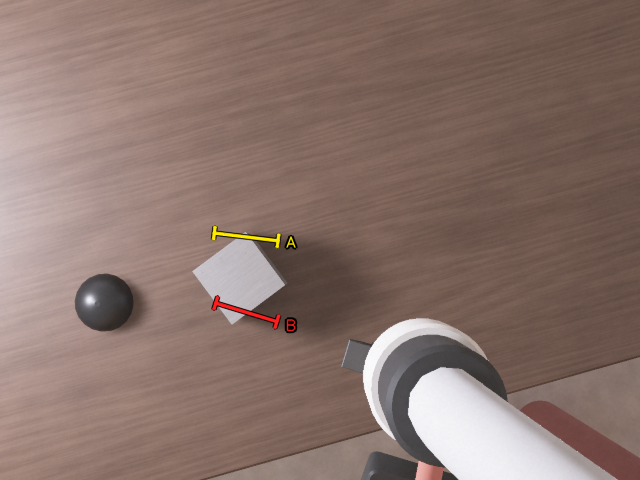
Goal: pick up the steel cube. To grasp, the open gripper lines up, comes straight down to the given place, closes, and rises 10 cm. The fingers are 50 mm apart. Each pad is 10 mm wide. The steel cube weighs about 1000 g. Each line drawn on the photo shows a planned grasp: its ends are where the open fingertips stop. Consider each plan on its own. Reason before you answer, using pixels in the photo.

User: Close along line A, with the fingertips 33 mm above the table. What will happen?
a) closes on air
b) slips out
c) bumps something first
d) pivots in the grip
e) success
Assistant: Open fingertips: (214, 233) and (277, 240)
Way in: clear.
The fingers overlap it by 17 mm from their tips.
They meet a corner or a slope.
That's too steep for friction to hold.
Answer: b

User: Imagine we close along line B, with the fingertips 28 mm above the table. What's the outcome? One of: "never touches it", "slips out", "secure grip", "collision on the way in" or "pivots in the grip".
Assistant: Open fingertips: (215, 303) and (276, 321)
Way in: a finger hits the steel cube at (213, 299).
Answer: collision on the way in
